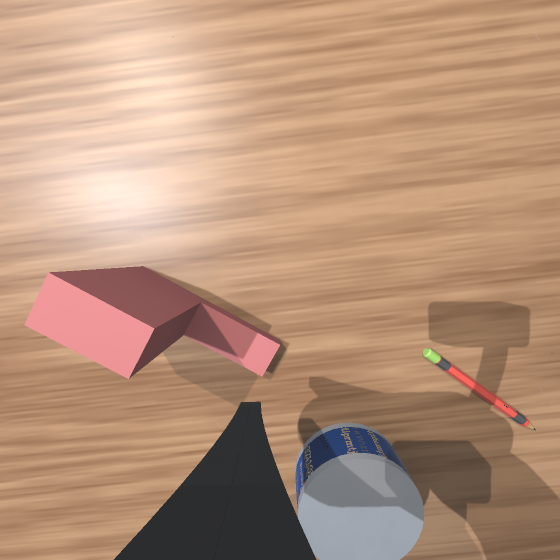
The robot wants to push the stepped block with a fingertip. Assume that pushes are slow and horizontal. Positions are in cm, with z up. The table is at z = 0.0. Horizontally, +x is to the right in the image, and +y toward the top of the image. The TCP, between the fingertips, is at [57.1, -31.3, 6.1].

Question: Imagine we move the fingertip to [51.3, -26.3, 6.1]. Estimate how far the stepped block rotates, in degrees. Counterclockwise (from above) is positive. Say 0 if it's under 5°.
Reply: 9

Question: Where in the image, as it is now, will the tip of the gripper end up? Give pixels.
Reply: [138, 315]

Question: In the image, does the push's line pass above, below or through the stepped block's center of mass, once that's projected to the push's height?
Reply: Above it

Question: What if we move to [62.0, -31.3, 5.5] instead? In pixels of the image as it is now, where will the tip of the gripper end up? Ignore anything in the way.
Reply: [341, 401]

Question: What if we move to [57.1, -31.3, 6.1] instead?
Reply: [251, 407]
